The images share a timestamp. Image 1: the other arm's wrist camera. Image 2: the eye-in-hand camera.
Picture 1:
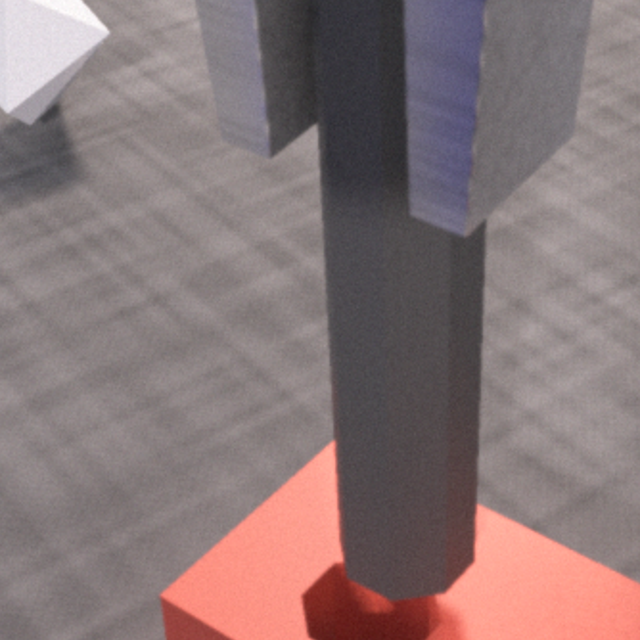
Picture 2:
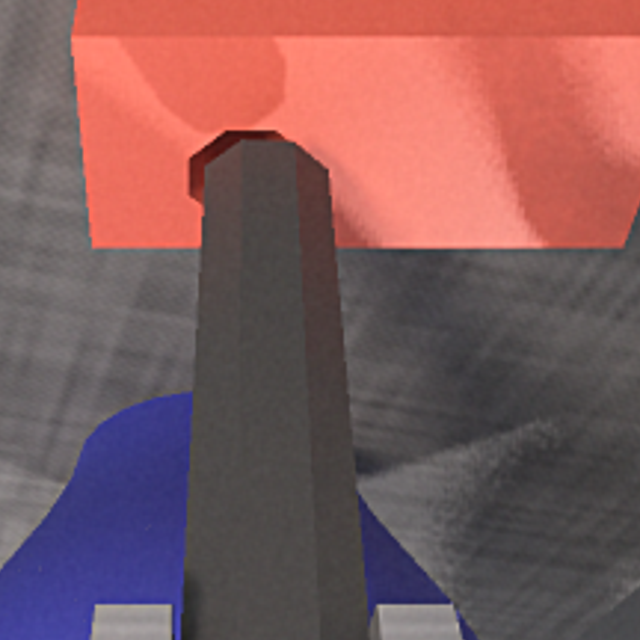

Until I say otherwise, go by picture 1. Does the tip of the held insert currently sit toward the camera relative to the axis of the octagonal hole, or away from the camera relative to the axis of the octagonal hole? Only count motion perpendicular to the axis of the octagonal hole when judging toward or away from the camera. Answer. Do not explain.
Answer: Away
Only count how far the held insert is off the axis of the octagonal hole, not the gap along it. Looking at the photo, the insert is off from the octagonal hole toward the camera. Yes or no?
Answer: No
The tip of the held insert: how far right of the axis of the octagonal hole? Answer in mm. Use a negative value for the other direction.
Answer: 5
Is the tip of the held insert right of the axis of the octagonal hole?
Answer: Yes
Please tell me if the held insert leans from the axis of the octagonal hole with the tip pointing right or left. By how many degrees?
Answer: Right, 1.9°
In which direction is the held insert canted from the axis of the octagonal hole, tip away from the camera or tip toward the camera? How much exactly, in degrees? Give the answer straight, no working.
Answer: Toward, 1.3°
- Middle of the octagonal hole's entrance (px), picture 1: (370, 608)
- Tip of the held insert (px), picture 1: (406, 551)
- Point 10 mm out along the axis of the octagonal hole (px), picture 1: (371, 560)
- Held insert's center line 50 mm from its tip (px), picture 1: (403, 256)
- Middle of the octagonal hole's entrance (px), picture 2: (249, 177)
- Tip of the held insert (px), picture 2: (265, 186)
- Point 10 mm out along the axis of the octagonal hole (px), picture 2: (251, 221)
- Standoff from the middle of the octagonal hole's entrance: 8 mm
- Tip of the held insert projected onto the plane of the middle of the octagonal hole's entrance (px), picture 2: (262, 150)
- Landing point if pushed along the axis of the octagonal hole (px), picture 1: (405, 590)
